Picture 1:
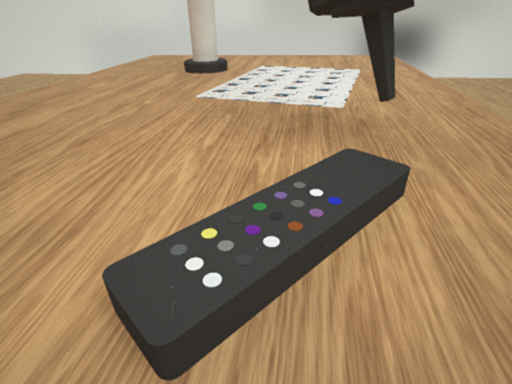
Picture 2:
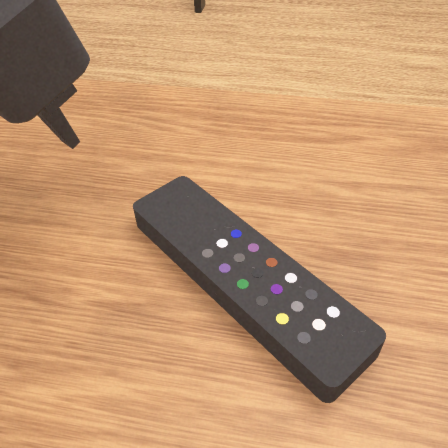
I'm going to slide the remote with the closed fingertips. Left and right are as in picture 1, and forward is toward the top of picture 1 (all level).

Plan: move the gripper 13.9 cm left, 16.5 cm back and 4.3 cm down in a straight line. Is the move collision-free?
No
